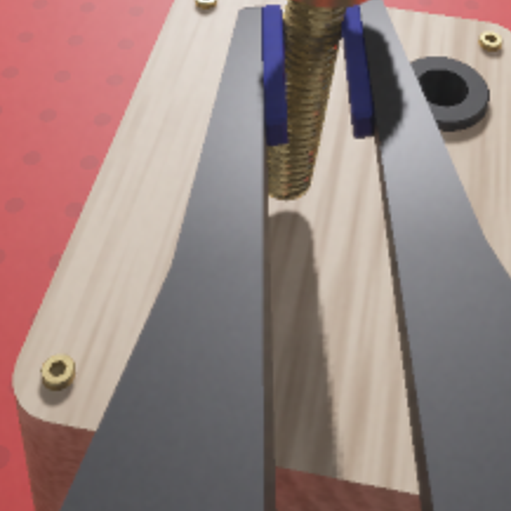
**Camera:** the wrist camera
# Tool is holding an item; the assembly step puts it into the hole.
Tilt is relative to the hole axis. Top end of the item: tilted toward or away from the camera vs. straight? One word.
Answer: away
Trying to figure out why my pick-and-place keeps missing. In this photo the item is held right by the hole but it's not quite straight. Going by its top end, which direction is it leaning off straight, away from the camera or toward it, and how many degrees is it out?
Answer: Away from the camera, 2°
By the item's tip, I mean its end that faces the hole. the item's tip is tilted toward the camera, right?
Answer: yes
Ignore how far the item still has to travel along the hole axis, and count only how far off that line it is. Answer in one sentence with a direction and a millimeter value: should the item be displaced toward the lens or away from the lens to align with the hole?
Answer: It should be displaced 23.7 mm away from the lens.
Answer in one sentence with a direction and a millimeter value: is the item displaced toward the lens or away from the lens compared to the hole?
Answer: It is displaced 23.7 mm toward the lens.
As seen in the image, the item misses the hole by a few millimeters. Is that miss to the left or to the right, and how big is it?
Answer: To the left, 21.9 mm
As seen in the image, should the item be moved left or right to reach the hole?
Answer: Right
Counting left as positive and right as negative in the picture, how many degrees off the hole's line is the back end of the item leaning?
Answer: -5°
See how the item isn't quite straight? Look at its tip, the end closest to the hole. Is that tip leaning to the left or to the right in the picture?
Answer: Left
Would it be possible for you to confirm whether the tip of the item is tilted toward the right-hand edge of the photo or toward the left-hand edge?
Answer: It is tilted toward the left-hand edge.
